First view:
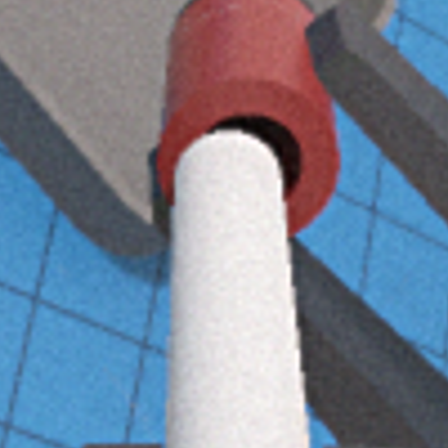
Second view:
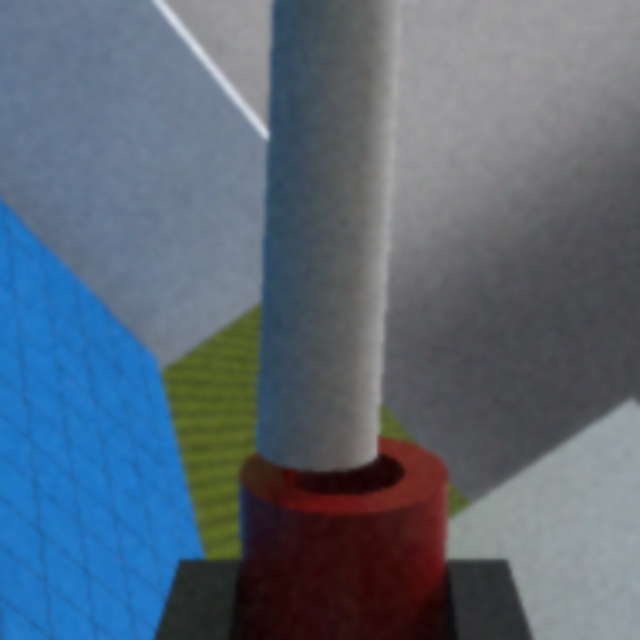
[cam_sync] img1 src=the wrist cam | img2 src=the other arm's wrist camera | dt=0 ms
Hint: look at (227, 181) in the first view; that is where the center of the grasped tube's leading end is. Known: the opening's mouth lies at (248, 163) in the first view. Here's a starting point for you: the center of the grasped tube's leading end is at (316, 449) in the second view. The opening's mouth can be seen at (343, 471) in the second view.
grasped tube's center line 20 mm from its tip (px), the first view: (231, 272)
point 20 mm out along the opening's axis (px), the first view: (249, 263)
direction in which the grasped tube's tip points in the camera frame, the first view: [-0.06, -0.33, 0.94]
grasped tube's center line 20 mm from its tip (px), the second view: (328, 194)
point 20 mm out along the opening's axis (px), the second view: (343, 218)
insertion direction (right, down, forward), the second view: [0.00, 0.97, 0.25]
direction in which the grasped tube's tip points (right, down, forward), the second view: [-0.05, 0.97, 0.22]
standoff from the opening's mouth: 1.6 mm
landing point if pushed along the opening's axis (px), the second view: (316, 469)
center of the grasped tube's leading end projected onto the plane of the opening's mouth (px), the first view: (228, 174)
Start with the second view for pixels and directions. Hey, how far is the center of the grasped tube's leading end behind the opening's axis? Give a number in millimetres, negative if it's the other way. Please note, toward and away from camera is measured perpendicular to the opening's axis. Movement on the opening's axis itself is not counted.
0.4
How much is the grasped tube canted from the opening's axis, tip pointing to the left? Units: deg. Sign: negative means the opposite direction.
2.7
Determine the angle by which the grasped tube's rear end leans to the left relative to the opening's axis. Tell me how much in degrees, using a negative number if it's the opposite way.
-2.7
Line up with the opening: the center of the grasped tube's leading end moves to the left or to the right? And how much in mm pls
2.1 mm right
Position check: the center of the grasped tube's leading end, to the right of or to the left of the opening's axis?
left
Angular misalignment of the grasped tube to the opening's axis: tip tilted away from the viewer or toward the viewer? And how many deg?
1.4° toward
